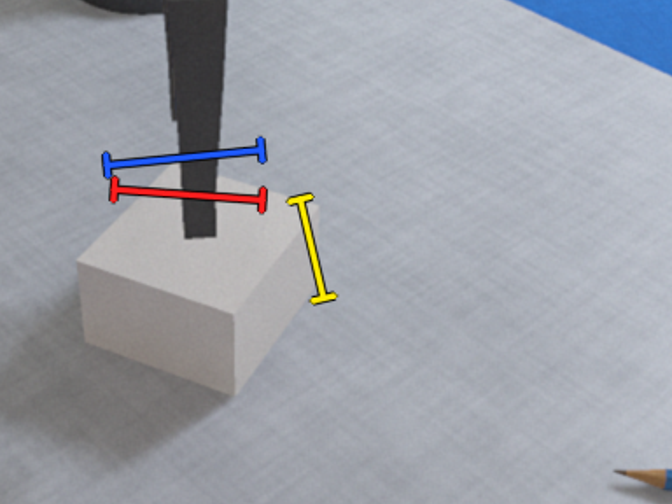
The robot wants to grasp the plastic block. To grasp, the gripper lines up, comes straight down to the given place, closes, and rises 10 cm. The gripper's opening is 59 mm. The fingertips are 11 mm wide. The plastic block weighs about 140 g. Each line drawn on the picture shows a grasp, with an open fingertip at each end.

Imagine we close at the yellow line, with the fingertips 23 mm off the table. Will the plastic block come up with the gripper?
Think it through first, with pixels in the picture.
Open fingertips: (300, 199) and (323, 298)
Way in: clear.
The fingers overlap it by 15 mm from their tips.
They only catch its edge, so the first finger pushes it aside.
Answer: No.
